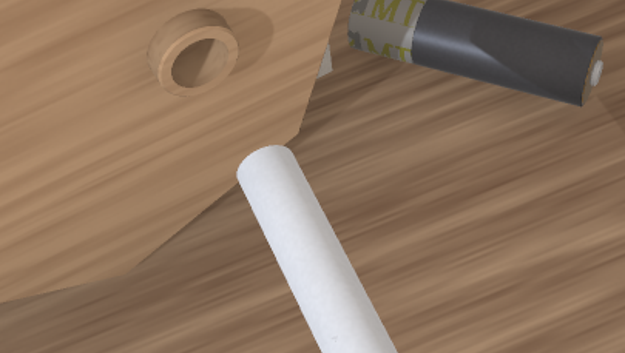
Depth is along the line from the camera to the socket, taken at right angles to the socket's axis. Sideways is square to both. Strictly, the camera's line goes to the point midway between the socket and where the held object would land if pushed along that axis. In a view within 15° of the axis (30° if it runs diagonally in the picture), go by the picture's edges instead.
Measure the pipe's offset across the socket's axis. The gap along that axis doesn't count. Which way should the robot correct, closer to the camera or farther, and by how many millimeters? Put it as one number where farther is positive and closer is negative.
-2.3 mm
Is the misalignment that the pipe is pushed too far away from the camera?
Yes
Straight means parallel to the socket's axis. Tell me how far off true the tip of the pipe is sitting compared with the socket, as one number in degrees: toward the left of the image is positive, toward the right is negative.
-5°
